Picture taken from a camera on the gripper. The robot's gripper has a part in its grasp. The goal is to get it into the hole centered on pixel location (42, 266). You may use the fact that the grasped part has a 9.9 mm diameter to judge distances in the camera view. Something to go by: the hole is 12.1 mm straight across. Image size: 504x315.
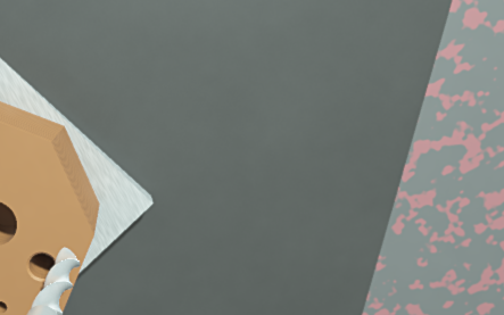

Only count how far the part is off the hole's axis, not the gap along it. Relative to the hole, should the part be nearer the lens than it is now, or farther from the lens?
Farther
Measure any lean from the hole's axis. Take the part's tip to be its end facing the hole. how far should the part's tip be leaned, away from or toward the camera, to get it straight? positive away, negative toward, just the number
-4°
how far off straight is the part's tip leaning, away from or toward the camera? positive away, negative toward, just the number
+4°
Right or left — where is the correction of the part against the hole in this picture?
Left
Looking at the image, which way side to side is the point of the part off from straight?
Right
